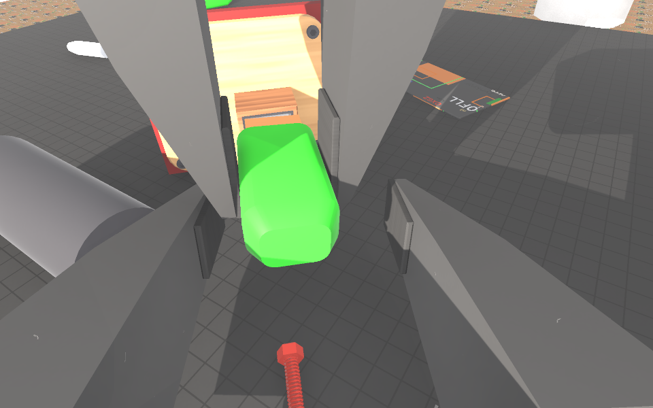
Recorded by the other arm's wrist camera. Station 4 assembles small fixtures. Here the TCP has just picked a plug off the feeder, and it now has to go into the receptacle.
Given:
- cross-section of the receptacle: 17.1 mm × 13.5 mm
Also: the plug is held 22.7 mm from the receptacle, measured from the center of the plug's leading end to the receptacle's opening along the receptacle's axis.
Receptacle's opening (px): (270, 131)
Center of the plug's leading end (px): (273, 134)
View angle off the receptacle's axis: 30°
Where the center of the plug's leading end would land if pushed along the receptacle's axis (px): (266, 103)
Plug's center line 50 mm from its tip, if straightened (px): (299, 245)
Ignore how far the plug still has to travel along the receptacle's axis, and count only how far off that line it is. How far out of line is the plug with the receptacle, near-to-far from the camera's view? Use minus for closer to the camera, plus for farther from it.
-11.6 mm
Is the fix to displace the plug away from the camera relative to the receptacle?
Yes
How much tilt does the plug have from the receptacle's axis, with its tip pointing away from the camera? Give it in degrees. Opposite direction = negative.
0
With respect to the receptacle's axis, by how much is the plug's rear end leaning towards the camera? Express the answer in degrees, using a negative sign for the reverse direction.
0
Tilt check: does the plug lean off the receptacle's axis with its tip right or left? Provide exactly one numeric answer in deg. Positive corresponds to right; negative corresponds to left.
1
